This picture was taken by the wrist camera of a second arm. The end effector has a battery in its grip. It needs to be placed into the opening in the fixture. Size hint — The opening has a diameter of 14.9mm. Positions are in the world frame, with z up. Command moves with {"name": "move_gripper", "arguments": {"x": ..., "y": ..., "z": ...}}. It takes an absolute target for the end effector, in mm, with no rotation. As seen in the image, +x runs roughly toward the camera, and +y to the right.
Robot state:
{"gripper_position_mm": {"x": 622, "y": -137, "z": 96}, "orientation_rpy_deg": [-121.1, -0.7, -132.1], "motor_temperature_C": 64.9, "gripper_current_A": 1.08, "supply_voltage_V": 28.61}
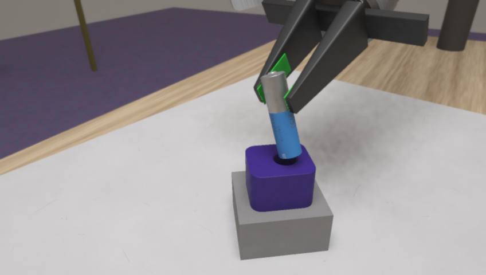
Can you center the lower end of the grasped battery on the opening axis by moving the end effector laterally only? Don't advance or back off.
{"name": "move_gripper", "arguments": {"x": 617, "y": -139, "z": 96}}
